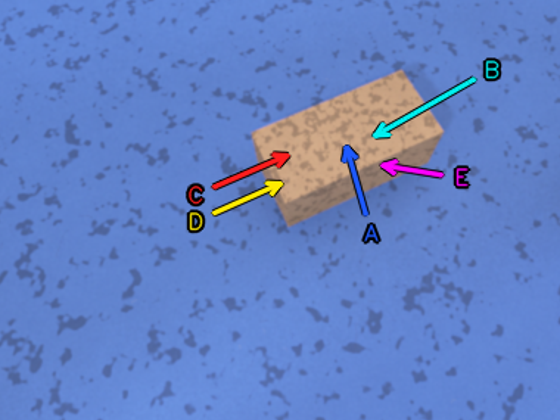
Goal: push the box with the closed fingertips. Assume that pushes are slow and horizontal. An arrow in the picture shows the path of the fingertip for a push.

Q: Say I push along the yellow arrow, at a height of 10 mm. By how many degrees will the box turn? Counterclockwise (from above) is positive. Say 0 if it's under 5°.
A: 0
